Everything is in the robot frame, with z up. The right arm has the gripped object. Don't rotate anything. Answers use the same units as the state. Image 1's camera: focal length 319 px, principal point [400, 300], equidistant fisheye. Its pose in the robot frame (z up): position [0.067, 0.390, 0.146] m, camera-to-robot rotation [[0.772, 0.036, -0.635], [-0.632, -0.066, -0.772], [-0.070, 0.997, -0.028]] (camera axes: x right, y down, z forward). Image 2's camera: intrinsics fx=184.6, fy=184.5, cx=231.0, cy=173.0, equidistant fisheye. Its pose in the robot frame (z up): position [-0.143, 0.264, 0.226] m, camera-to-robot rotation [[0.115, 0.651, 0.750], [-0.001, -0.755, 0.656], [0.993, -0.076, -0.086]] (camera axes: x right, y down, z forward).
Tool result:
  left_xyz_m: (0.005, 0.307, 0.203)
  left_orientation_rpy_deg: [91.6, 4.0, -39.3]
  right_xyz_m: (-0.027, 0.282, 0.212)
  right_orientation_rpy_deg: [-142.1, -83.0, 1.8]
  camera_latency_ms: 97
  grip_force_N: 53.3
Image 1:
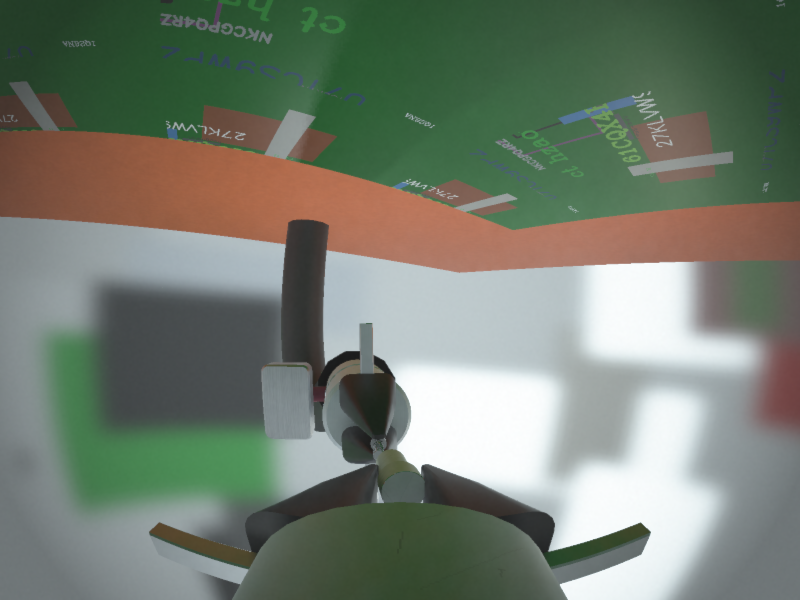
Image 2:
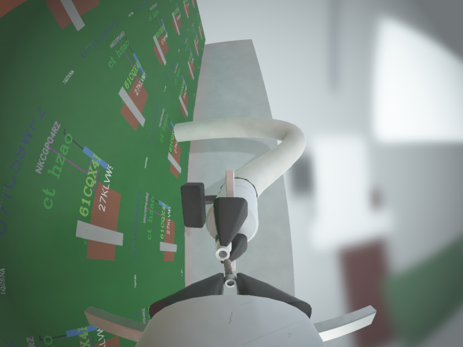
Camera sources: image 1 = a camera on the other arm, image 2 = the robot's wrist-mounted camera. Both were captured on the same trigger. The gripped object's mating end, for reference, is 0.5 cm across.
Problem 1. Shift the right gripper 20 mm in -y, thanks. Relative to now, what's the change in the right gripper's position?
(0.000, -0.020, 0.000)
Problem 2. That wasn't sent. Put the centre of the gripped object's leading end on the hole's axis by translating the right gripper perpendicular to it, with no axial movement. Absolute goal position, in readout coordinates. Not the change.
(-0.026, 0.280, 0.208)
